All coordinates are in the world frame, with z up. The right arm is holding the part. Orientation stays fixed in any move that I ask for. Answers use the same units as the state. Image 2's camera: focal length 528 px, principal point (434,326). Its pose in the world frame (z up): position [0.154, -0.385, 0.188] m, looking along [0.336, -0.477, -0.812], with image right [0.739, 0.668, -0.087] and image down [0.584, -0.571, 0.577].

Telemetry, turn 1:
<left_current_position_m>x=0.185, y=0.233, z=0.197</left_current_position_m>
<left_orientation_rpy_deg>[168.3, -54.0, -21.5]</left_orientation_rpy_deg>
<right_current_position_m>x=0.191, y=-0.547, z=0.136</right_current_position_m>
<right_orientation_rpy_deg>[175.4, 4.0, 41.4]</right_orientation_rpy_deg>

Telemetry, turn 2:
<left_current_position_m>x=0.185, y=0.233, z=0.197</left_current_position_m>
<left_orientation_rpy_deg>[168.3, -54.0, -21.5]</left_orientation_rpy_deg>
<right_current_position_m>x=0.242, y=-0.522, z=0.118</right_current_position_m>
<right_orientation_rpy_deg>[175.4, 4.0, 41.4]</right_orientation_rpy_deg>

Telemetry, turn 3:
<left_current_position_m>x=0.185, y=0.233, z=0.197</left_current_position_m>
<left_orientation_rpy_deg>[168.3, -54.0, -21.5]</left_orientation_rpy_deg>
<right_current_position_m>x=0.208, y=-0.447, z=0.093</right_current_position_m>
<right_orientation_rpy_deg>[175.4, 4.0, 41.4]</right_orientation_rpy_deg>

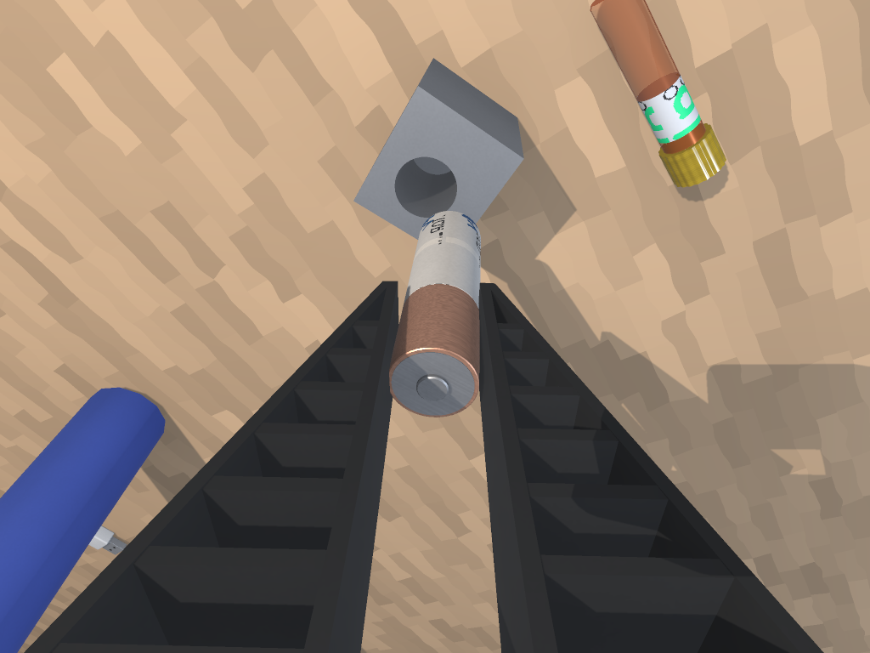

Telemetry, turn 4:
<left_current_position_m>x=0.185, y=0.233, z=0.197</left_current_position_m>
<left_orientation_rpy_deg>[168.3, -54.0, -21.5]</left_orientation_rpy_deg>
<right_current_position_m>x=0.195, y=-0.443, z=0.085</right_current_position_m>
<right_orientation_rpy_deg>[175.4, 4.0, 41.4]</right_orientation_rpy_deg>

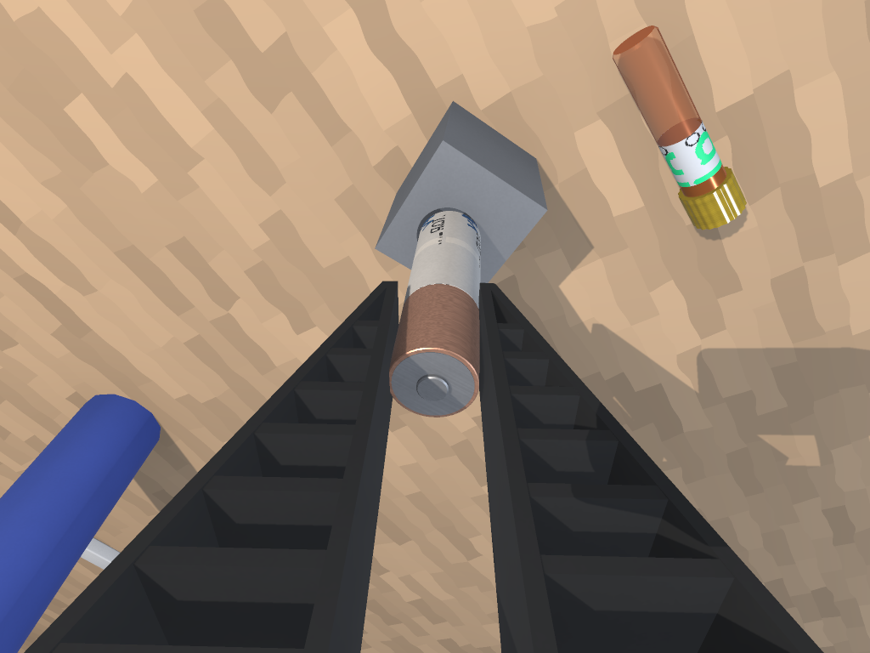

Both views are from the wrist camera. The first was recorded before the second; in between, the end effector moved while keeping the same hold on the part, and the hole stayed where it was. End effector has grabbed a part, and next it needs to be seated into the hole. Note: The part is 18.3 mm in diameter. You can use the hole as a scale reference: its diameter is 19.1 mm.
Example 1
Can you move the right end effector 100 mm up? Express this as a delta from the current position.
x=0.000, y=0.000, z=0.100
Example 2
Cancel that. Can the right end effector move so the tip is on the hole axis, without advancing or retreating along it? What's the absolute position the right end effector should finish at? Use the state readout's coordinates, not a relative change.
x=0.195, y=-0.444, z=0.085
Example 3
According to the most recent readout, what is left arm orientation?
[168.3, -54.0, -21.5]
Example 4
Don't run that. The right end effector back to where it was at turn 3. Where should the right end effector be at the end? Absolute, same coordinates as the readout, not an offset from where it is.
x=0.208, y=-0.447, z=0.093
